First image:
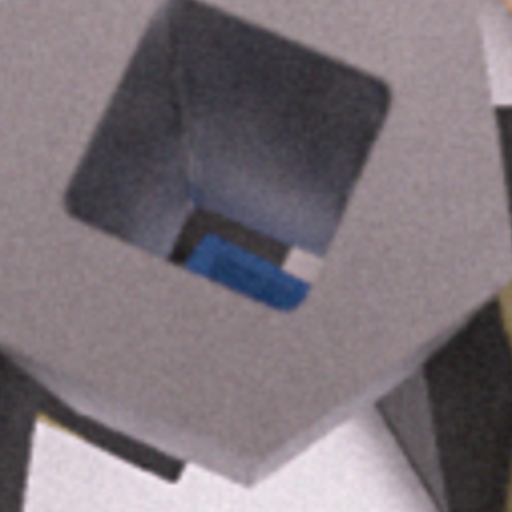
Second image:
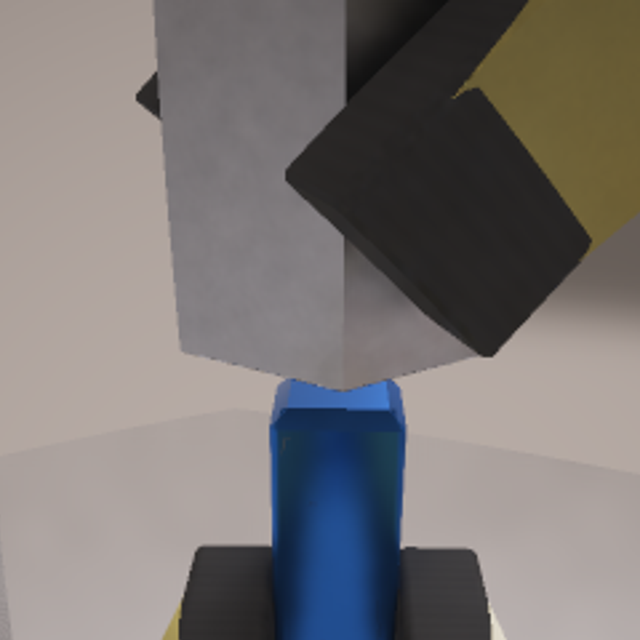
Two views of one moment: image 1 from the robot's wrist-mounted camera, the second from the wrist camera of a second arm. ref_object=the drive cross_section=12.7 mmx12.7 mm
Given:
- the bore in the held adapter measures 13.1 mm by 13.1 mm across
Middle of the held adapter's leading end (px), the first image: (231, 303)
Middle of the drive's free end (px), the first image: (241, 323)
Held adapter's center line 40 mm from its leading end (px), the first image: (230, 186)
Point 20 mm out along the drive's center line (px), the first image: (275, 302)
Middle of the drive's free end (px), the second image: (338, 390)
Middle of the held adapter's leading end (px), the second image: (339, 313)
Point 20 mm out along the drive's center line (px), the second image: (341, 186)
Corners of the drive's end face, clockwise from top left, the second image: (287, 372), (390, 374), (395, 411), (280, 410)
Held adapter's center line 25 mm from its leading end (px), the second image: (340, 43)
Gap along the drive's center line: 8 mm
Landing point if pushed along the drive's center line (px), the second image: (338, 398)
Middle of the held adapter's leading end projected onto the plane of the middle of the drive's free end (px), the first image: (220, 312)
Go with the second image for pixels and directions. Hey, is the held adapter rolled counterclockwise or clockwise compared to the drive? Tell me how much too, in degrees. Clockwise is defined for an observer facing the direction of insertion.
Counterclockwise, 1 degree
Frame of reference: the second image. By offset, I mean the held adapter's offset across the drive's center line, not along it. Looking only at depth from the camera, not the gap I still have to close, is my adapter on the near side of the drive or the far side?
It's on the near side.
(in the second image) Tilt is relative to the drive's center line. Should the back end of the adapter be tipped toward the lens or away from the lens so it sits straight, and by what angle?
Away from the lens, 8°
